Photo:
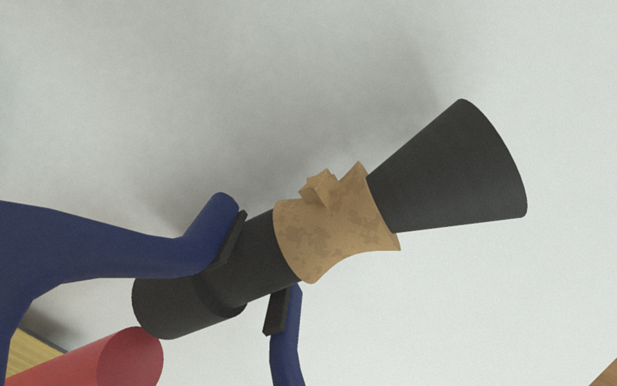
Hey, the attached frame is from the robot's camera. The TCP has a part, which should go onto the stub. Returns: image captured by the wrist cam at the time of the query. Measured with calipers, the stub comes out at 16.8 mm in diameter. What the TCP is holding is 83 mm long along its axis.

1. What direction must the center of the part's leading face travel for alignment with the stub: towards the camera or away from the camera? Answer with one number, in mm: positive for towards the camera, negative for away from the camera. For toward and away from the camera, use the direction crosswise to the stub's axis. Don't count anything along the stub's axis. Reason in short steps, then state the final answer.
Leading end at x=169, y=296, stub at x=133, y=363
Gap along the axis ≈ 6.0 mm
Pushed straight on, it lands at x=153, y=303
Its miss has a component of 33.2 px away from the camera
Scale that way ≈ 3.7 px/mm
Offset = 33.2 / 3.7 = 9.0 mm
Final answer: 9.0
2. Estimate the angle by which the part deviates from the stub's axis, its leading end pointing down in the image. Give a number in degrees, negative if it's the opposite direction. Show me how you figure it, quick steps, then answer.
Leading end at x=169, y=296
50 mm back along its center line: x=329, y=226
If it were straight, that would be at x=330, y=226
The difference has a component of 0.1 px down in the image
At about 4.52 px/mm, that's 0.1 / 4.52 = 0.0 mm
Its back end leans asin(0.0 / 50) = 0° that way
Final answer: 0
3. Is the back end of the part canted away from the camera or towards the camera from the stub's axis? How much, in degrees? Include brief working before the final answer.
Leading end at x=169, y=296
50 mm back along its center line: x=329, y=226
If it were straight, that would be at x=330, y=226
The difference has a component of 0.5 px towards the camera
At about 1.29 px/mm, that's 0.5 / 1.29 = 0.4 mm
Its back end leans asin(0.4 / 50) = 0° that way
Final answer: 0°
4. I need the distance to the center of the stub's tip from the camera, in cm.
9.0 cm
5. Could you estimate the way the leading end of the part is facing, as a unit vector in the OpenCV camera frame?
[-0.86, 0.42, 0.30]
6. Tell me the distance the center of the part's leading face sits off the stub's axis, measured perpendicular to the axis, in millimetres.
15.1 mm
